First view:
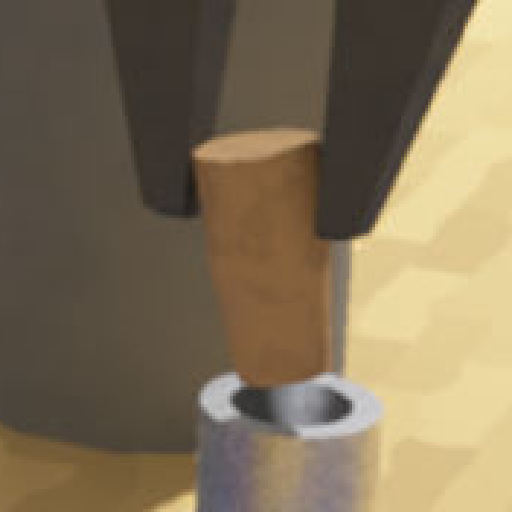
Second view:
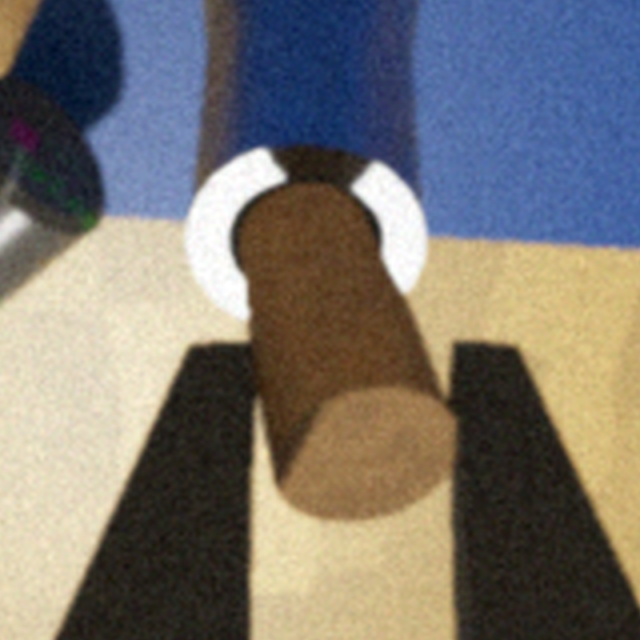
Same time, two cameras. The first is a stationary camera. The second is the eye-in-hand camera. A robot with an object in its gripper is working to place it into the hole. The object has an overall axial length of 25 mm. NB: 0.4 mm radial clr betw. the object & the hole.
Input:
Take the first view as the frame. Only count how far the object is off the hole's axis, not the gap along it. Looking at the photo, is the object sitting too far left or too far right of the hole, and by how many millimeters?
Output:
Too far left, 1.0 mm

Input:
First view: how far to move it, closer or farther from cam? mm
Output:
farther, 4.9 mm

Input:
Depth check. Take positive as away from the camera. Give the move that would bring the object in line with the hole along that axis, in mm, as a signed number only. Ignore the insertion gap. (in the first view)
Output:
+4.9

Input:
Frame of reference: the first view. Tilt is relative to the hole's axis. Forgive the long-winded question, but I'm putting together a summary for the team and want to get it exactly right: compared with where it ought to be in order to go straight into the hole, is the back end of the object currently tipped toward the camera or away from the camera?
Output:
Away

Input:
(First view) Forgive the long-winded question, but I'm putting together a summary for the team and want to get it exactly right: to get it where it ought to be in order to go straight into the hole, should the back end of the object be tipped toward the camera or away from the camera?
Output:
Toward

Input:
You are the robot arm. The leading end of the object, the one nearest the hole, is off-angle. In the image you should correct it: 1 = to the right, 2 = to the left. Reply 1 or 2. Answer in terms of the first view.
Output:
2

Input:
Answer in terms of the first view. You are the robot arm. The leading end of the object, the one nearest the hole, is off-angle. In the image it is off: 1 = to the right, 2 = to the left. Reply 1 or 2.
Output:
1
